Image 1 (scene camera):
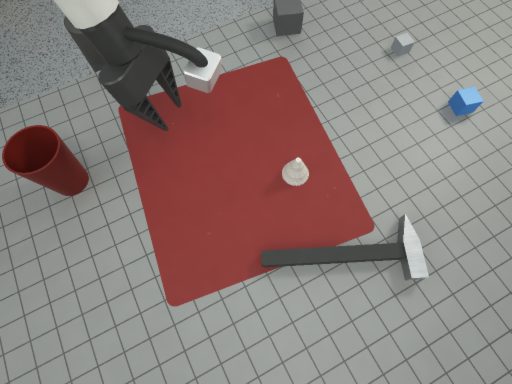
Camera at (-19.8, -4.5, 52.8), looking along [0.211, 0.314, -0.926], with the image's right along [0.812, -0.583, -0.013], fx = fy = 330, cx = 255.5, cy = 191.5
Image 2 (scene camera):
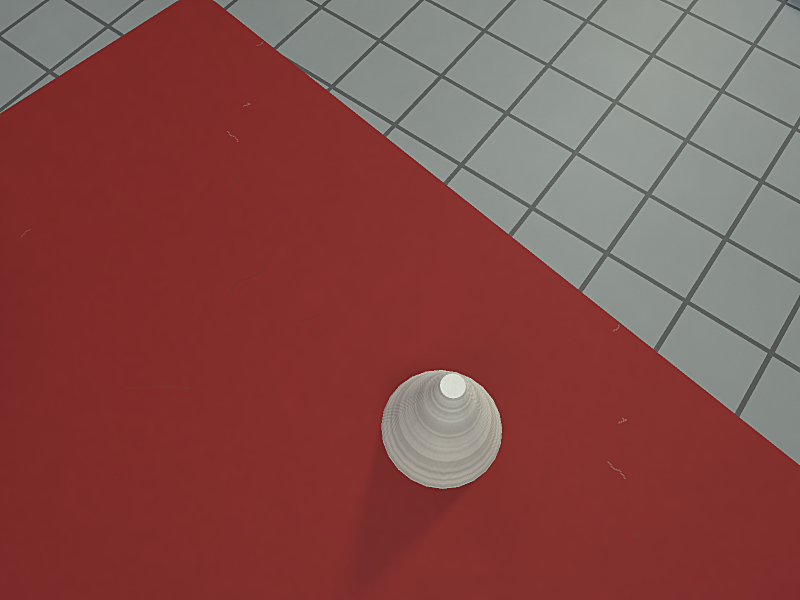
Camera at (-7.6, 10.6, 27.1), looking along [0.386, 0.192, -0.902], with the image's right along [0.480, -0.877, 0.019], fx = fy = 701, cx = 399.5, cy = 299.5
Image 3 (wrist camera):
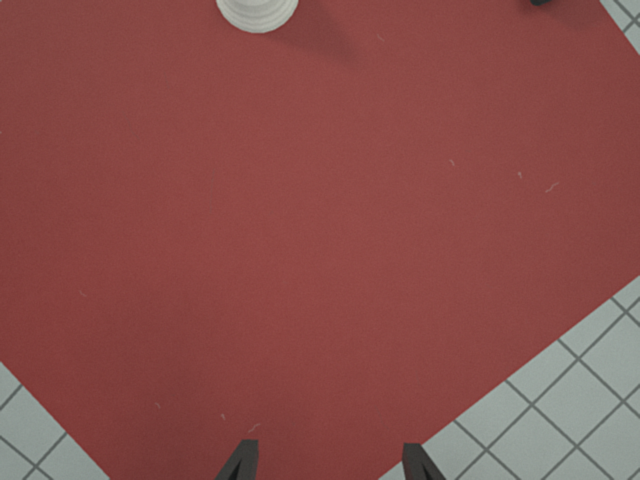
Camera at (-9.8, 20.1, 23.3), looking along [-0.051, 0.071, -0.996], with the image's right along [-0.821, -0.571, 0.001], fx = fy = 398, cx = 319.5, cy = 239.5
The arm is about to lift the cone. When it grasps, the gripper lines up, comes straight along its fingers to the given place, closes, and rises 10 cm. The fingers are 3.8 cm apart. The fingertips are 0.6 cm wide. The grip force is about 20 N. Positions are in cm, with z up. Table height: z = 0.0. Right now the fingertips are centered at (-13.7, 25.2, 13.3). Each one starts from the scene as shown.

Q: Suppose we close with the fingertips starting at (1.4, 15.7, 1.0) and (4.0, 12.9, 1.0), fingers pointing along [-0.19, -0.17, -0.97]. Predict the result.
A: The fingers miss it, and close on air.

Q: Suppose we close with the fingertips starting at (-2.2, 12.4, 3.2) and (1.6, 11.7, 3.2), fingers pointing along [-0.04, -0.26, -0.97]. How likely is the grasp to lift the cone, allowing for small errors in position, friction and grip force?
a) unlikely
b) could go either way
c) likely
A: c

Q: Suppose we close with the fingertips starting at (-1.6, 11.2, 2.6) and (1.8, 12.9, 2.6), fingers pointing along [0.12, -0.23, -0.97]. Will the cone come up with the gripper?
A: Yes.

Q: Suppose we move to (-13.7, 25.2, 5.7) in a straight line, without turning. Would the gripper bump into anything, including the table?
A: No

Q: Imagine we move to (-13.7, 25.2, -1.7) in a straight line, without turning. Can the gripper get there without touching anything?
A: No

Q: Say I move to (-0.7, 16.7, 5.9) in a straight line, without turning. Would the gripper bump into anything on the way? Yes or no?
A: No
